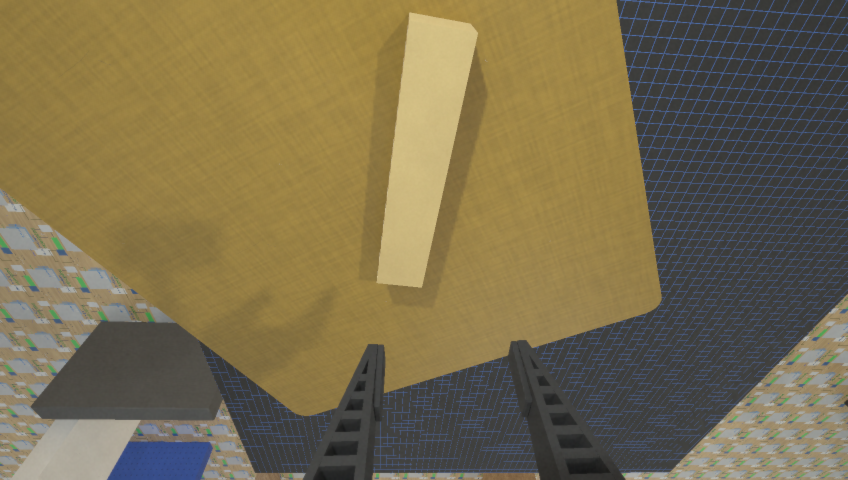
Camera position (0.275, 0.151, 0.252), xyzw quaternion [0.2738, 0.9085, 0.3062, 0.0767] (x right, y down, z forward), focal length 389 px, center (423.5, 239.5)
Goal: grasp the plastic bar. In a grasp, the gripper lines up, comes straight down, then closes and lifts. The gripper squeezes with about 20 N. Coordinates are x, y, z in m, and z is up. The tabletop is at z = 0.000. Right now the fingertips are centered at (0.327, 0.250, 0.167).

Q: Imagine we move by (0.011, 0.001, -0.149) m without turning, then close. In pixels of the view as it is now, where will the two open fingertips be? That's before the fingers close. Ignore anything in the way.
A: (384, 172) and (448, 171)

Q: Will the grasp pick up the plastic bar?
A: Yes.

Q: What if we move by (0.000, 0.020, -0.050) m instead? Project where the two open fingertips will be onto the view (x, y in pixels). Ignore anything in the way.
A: (415, 286) and (505, 284)

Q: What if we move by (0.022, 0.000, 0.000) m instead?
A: (335, 374) and (453, 371)

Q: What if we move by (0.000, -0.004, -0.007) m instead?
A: (379, 329) and (499, 326)

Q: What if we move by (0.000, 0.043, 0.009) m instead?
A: (451, 428) and (562, 425)
